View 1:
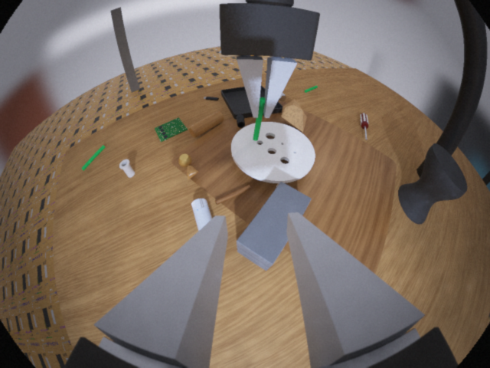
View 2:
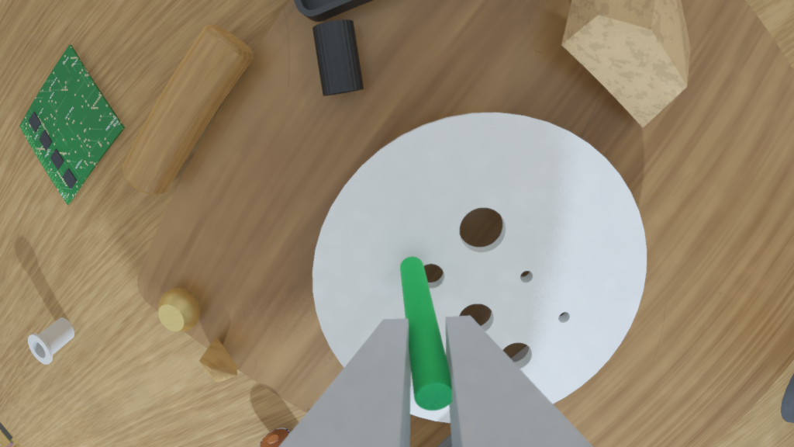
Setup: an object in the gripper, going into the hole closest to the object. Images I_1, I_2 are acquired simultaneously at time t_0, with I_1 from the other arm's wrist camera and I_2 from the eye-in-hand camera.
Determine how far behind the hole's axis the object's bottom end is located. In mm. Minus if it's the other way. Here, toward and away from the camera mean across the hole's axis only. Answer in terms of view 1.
4.4
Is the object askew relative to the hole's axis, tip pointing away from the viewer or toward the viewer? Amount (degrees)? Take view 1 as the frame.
1.2 deg toward
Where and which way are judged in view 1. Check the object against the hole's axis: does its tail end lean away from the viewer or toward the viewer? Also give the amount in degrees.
1.2 deg away
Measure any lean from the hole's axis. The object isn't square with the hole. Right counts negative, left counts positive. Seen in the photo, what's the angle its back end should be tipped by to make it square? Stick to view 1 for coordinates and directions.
4.4°
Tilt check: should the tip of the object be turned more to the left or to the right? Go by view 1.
right
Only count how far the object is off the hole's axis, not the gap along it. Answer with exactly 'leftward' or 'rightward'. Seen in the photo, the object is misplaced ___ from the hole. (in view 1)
leftward
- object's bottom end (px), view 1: [255, 139]
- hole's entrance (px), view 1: [259, 142]
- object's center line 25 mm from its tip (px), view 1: [257, 127]
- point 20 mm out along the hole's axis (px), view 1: [260, 133]
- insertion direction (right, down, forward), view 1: [-0.02, 0.61, 0.79]
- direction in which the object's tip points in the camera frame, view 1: [-0.10, 0.62, 0.78]
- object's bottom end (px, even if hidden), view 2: [411, 267]
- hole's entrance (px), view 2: [430, 276]
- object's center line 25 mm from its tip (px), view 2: [416, 295]
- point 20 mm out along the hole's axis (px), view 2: [432, 300]
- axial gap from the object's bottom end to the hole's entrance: 2.4 mm
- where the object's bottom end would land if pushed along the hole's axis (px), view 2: [411, 264]
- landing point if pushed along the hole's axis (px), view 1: [255, 140]
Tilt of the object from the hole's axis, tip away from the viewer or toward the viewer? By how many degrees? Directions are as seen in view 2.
0.7 deg away
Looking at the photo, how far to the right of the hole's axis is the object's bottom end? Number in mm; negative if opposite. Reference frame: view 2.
-7.2
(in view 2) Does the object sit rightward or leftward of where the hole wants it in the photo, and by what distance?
Leftward, 7.2 mm
